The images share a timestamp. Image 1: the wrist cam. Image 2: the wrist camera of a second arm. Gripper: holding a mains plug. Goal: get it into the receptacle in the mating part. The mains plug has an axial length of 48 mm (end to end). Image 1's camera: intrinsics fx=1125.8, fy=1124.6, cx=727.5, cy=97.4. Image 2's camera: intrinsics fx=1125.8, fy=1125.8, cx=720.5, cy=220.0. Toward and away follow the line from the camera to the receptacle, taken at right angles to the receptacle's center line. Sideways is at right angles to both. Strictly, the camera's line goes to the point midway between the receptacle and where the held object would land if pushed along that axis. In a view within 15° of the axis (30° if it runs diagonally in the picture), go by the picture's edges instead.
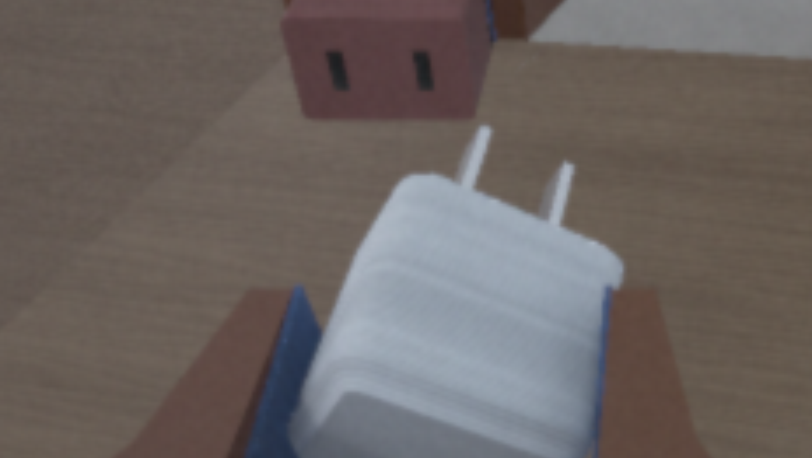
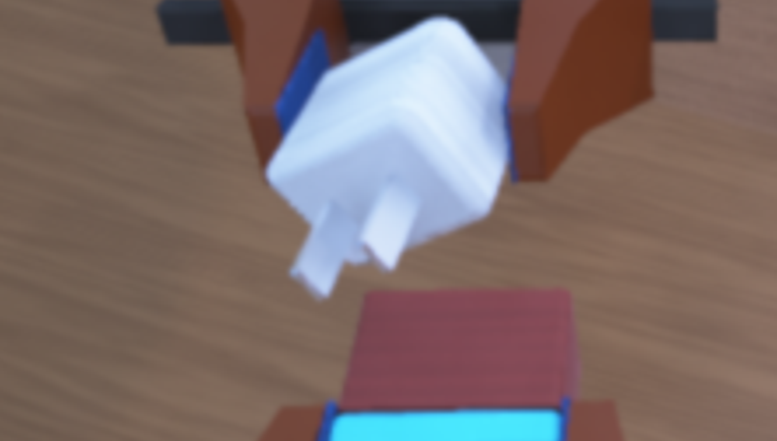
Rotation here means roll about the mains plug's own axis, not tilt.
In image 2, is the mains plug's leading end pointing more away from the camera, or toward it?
Toward
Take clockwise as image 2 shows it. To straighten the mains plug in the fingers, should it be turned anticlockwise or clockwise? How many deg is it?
Clockwise, 30°
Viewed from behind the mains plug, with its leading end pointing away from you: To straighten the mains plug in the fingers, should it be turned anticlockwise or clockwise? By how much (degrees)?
Anticlockwise, 30°
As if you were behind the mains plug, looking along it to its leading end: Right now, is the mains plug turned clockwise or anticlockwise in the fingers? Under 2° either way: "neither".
Clockwise
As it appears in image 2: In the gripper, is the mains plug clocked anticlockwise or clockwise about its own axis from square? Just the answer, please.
Anticlockwise
